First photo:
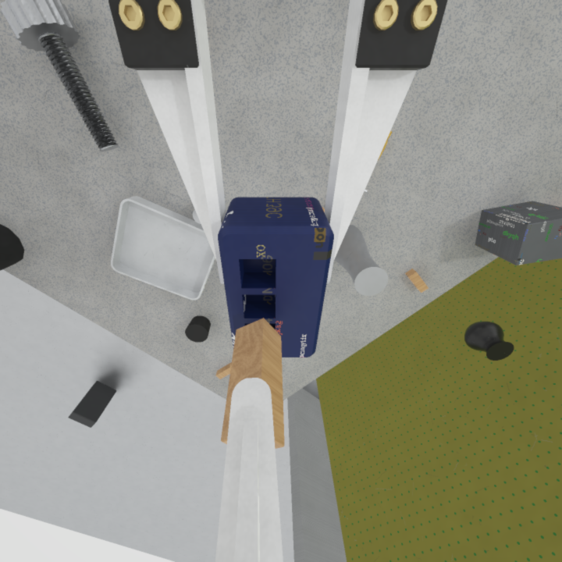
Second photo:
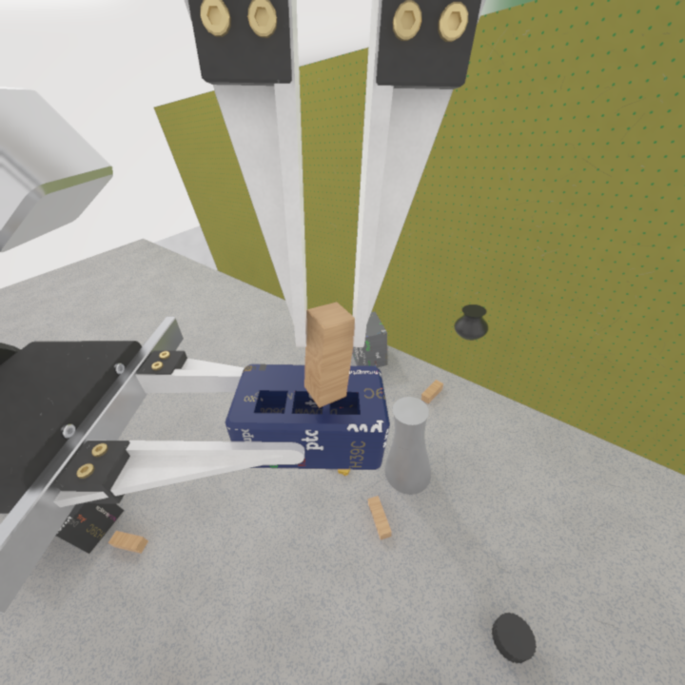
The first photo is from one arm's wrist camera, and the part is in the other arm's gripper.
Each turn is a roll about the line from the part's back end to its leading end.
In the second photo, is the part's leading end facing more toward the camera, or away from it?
Away
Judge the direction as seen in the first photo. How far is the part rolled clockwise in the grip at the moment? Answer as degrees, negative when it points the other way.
-30.8
